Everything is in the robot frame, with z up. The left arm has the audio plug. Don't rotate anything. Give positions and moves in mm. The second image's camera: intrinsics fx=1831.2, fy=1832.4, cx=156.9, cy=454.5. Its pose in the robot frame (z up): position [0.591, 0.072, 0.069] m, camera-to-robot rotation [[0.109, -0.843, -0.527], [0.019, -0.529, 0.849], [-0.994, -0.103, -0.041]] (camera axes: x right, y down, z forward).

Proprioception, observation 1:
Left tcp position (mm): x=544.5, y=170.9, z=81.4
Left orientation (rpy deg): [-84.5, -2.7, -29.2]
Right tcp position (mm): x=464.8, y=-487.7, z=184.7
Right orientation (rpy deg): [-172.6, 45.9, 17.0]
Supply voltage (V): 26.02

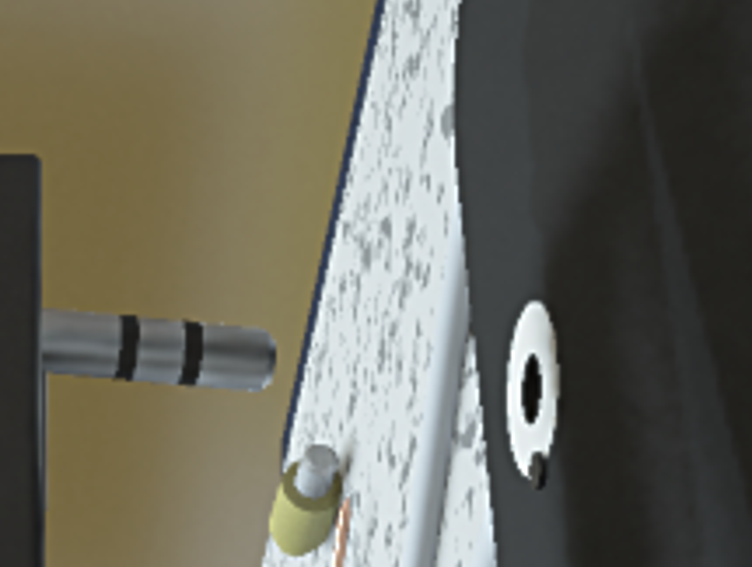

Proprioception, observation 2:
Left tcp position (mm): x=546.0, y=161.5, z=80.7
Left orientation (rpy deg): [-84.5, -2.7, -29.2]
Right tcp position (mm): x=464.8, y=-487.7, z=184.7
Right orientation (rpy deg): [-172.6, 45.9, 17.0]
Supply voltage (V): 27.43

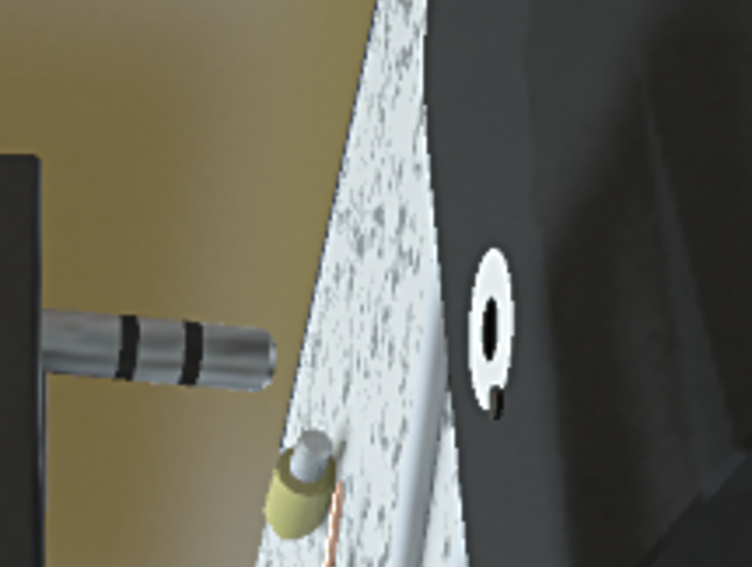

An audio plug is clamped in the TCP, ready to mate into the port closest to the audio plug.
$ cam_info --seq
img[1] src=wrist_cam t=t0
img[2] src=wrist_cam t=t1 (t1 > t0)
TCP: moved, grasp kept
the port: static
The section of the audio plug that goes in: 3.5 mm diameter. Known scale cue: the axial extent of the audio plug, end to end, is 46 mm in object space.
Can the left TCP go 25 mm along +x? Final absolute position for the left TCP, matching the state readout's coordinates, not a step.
x=571.0, y=161.5, z=80.7

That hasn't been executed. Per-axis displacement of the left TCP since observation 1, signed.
x=1.5, y=-9.4, z=-0.7
